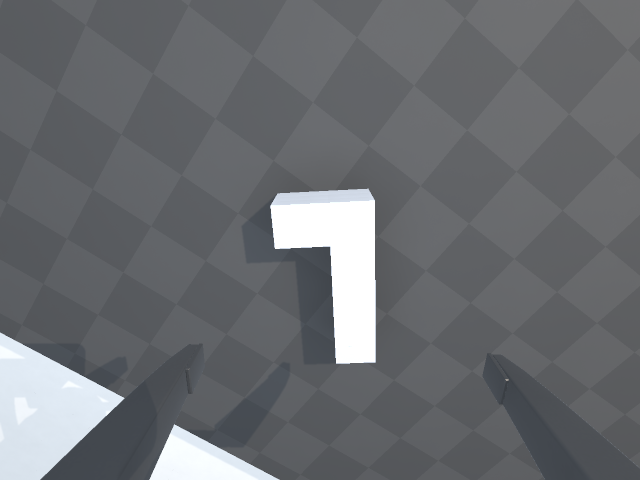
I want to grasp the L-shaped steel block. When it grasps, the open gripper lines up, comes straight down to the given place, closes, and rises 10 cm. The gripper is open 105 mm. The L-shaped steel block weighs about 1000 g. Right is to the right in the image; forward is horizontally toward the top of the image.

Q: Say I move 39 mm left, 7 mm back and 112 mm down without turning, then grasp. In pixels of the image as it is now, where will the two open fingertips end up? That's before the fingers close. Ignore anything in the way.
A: [200, 258] and [356, 263]

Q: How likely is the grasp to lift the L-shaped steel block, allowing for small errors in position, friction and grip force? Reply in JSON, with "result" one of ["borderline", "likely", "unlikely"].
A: {"result": "unlikely"}

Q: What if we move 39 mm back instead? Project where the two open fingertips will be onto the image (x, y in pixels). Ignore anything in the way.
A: [214, 434] and [470, 442]

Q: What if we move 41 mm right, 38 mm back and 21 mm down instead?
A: [314, 394] and [541, 402]

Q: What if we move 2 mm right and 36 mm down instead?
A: [233, 306] and [457, 313]
